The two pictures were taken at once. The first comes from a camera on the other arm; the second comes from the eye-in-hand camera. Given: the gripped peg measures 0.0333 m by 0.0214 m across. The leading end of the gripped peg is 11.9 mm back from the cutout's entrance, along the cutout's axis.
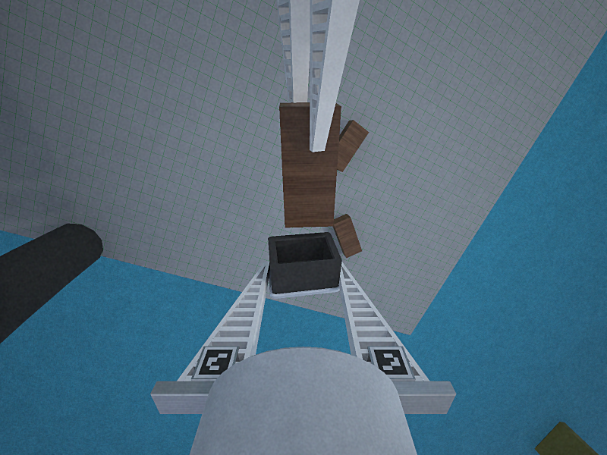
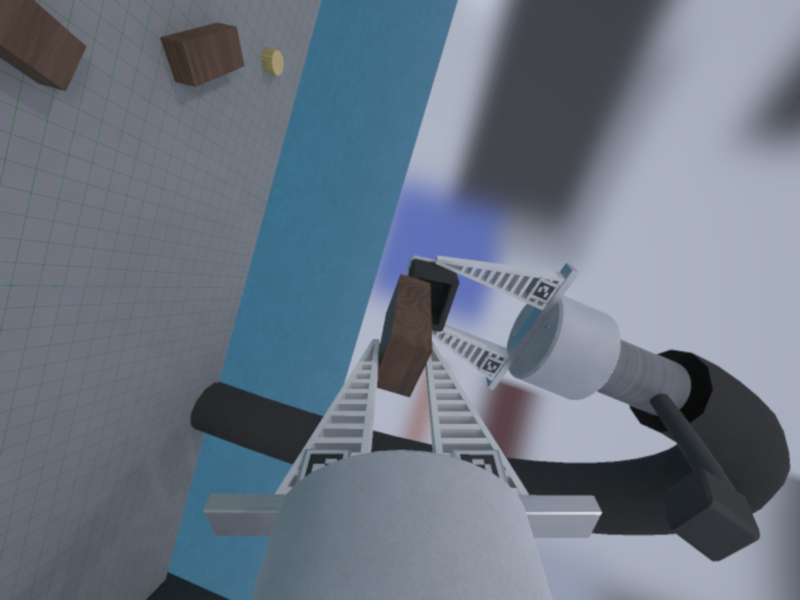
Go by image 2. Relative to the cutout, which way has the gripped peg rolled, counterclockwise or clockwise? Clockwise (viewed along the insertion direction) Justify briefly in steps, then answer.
Across its leading end, its midline runs from [392, 293] to [421, 303]
Matched to the cutout, that would run from [392, 295] to [422, 302]
So it's rolled about 6° clockwise
So: Clockwise
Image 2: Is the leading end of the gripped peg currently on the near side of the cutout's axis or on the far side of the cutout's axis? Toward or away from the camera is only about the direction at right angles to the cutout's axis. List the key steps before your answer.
Image 2: leading end at [407, 298], cutout at [428, 303]
Image 1: leading end at [308, 219], cutout at [303, 248]
Let g be the gap along the axis, d the offset away from image 2's camera, and s the offset to the right in image 2
s ≈ -15.2 mm
In image 2 it looks -5.0 mm out along the axis: 0.5 g + 0.87 d + 0.05 s = -5.0
In image 1 it looks 21.1 mm out along the axis: 0.78 g - 0.3 d - 0.55 s = 21.1
Solving: g = 11.8 mm, d = -11.7 mm
So: Near side
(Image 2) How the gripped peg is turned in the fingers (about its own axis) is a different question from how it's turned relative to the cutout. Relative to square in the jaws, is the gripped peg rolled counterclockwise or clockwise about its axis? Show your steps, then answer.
Across its leading end, its midline runs from [392, 293] to [421, 303]
Square in the fingers, that would run from [392, 298] to [422, 299]
So it's rolled about 19° clockwise
So: Clockwise
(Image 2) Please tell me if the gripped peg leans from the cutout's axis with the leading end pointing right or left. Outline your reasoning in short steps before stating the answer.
Leading end at [407, 298]
50 mm back along its center line: [403, 340]
If it were straight, that would be at [408, 340]
The difference has a component of 4.8 px left
At about 1.74 px/mm, that's 4.8 / 1.74 = 2.8 mm
Its tail end leans asin(2.8 / 50) = 3° that way, so its leading end points right
So: Right
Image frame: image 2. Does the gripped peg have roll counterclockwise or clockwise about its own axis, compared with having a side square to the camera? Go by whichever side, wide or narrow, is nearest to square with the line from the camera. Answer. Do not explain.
Clockwise
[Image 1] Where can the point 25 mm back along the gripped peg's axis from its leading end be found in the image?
[308, 187]
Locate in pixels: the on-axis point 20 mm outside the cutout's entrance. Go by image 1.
[303, 224]
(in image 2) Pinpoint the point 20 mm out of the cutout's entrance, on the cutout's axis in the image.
[430, 317]
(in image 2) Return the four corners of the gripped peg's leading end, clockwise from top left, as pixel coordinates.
[400, 273], [430, 283], [413, 321], [385, 313]
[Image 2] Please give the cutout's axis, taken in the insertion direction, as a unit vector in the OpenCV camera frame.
[0.01, -0.49, 0.87]
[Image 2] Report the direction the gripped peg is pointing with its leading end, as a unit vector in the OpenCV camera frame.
[0.06, -0.49, 0.87]
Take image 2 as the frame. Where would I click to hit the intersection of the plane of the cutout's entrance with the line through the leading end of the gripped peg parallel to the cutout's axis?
[407, 290]
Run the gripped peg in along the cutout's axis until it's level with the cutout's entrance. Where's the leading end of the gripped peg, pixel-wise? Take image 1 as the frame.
[307, 232]
